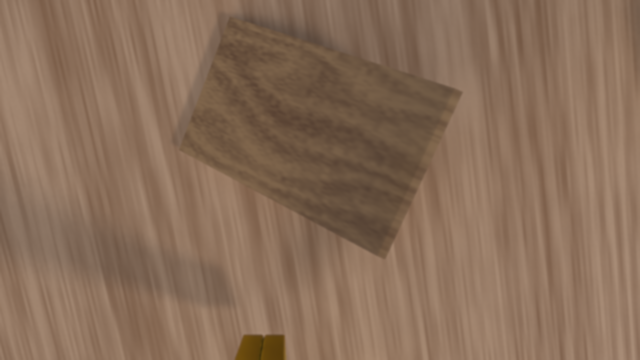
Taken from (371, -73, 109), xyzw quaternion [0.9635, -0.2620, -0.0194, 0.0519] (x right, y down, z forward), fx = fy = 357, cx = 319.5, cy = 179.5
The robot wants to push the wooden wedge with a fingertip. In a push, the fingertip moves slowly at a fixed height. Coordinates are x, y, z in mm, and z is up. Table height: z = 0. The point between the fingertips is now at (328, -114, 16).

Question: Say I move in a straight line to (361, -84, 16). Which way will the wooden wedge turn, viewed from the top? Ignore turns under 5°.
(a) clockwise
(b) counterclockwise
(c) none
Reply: c
